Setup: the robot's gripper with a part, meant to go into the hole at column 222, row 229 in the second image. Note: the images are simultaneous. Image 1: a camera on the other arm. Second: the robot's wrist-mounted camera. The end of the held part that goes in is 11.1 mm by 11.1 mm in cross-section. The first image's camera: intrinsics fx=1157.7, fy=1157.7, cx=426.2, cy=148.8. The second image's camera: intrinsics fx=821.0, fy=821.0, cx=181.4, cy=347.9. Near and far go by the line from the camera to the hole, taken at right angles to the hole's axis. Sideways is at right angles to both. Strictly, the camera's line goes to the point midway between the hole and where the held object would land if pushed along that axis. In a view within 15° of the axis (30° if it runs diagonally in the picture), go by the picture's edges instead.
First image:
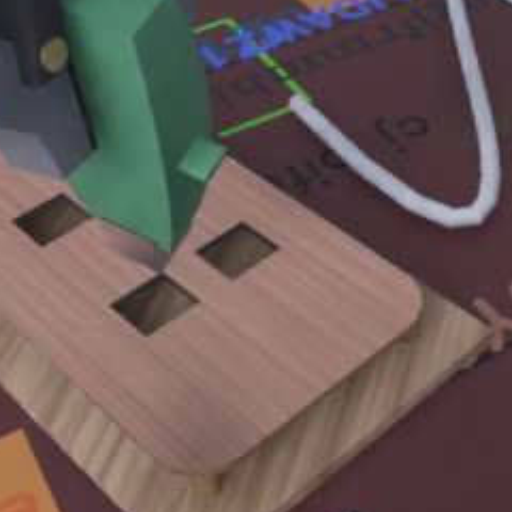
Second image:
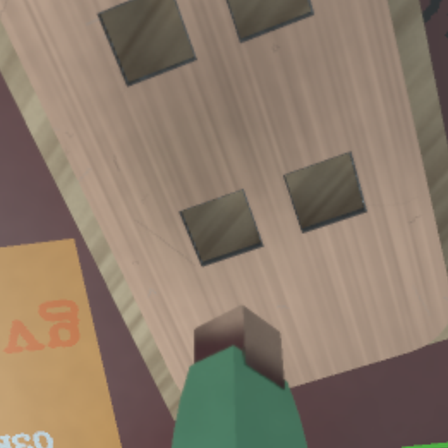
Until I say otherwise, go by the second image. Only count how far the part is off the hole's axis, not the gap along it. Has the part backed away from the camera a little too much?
Yes
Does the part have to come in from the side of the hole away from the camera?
Yes
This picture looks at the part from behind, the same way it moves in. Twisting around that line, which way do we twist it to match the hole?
Clockwise.
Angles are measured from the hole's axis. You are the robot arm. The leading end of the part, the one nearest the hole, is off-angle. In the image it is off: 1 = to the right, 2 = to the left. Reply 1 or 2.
1
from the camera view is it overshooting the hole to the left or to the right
to the right
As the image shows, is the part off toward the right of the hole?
Yes
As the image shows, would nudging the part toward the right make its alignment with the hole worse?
Yes
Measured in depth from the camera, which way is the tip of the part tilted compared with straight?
Toward the camera
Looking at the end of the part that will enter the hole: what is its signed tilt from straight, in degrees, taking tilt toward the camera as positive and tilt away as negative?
22°
